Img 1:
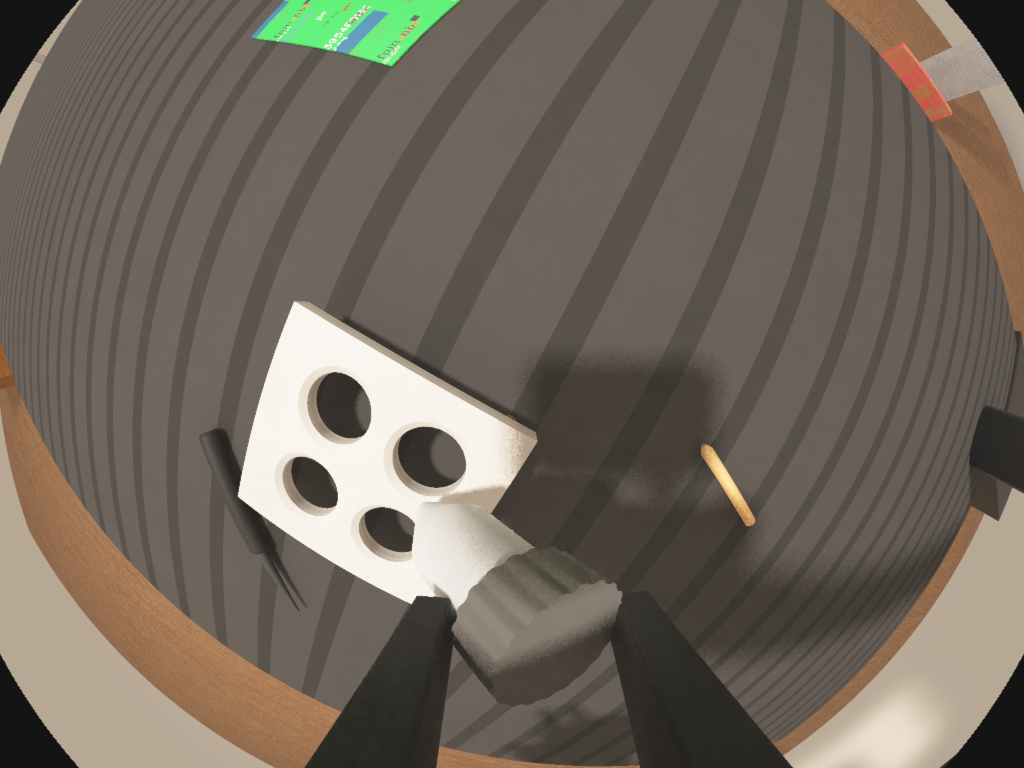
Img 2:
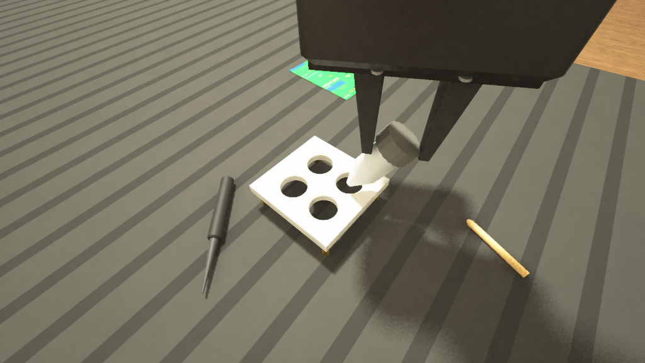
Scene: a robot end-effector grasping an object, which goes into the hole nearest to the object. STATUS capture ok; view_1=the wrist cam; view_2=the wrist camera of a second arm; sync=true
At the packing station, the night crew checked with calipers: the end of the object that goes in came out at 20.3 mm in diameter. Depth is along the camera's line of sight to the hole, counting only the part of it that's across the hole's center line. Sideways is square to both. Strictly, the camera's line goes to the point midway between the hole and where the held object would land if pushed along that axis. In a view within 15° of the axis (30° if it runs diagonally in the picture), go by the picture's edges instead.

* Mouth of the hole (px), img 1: (426, 465)
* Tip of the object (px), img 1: (425, 510)
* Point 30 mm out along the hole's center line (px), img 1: (394, 525)
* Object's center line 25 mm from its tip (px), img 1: (470, 560)
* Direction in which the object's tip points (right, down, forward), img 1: [-0.55, -0.12, 0.83]
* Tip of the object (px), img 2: (349, 183)
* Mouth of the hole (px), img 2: (349, 181)
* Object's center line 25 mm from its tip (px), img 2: (372, 164)
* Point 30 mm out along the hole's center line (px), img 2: (351, 152)
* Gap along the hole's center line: 8.6 mm
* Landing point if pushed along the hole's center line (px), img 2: (348, 190)
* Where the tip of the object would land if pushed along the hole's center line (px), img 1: (432, 495)
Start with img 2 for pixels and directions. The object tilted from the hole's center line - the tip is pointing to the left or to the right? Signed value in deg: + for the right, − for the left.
-34
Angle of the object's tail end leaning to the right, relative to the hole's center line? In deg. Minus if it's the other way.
34
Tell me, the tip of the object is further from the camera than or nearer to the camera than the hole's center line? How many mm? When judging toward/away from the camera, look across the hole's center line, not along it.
9.0 mm nearer
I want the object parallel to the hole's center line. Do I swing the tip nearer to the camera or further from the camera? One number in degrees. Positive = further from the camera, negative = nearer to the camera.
0
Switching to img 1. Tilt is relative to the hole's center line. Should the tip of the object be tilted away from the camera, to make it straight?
No
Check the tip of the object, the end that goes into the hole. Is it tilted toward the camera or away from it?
Away from it
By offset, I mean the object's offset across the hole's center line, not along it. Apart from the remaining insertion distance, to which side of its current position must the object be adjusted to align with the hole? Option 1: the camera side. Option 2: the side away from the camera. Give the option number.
1
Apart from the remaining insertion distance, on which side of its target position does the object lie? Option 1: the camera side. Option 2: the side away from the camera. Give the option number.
2
